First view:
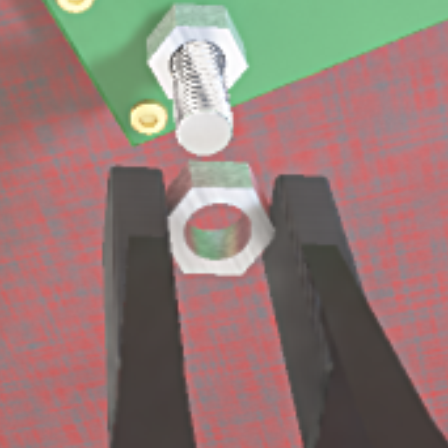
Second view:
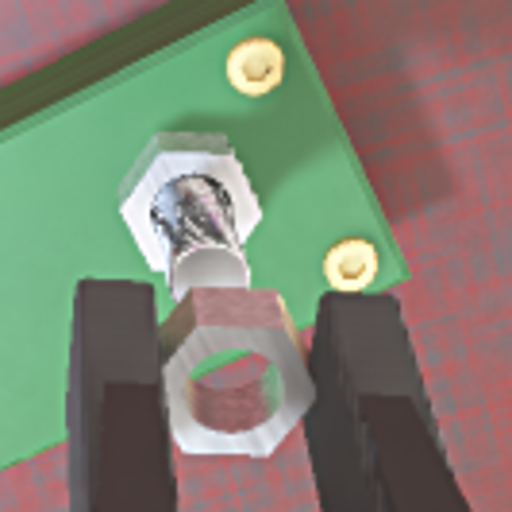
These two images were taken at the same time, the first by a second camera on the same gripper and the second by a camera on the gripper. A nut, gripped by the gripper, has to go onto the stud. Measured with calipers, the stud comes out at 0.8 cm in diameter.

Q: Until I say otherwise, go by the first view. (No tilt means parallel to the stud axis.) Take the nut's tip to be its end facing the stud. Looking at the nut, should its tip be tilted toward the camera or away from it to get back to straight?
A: toward
